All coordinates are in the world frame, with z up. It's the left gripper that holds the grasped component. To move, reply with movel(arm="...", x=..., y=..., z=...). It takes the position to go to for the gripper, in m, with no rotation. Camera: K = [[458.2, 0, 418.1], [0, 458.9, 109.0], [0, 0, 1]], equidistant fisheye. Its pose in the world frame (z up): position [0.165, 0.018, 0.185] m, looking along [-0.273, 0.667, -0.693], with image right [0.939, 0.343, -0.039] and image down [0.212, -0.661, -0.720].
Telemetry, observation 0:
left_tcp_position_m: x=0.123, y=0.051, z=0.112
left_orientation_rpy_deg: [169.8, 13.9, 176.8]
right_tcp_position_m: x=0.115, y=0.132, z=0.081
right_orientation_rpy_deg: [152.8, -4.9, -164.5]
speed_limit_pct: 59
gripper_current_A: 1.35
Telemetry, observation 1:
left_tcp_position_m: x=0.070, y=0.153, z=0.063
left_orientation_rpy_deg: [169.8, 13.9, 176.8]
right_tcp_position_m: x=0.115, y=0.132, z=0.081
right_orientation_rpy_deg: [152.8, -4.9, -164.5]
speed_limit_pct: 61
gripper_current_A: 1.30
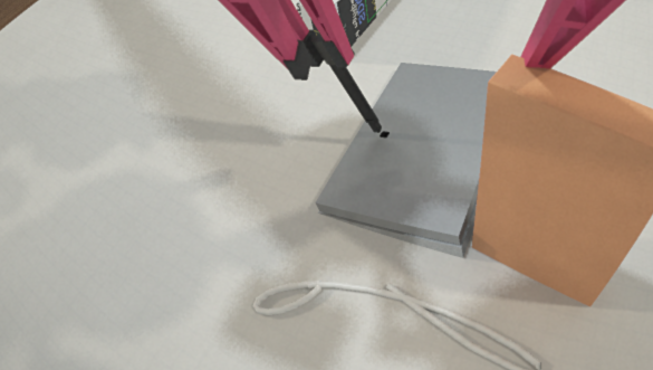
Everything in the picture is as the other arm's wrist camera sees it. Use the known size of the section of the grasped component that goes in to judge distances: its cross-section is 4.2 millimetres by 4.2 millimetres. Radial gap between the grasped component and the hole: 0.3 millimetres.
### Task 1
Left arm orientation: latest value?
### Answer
[169.8, 13.9, 176.8]

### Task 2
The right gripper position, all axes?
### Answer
x=0.115, y=0.132, z=0.081

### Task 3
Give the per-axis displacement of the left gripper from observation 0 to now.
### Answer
x=-0.053, y=0.102, z=-0.049

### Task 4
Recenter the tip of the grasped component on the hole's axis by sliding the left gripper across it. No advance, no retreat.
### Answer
movel(arm="left", x=0.072, y=0.154, z=0.063)
